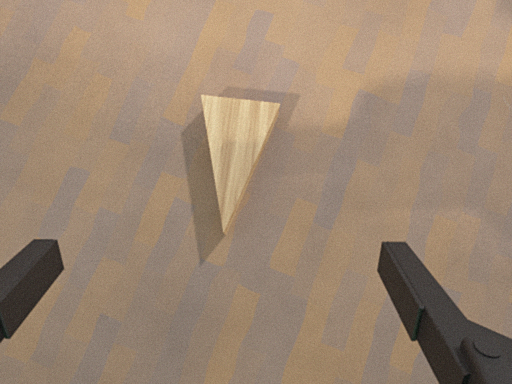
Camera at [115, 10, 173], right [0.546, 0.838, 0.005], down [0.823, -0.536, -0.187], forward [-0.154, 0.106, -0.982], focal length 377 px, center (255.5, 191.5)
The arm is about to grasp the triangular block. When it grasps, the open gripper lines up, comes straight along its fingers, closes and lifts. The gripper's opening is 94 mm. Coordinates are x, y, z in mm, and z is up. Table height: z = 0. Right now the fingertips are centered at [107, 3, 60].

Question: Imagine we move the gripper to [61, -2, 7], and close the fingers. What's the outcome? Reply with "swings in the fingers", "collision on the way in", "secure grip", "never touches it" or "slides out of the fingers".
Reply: secure grip

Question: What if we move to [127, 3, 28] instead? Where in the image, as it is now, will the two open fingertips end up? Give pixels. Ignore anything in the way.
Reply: [130, 301] and [382, 303]

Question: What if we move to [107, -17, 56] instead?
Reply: [8, 291] and [320, 293]

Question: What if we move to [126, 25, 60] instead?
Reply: [156, 267] and [475, 269]

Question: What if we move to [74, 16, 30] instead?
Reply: [89, 166] and [328, 167]

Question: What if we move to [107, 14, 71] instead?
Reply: [75, 232] and [422, 234]

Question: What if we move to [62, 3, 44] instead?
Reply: [25, 148] and [289, 150]
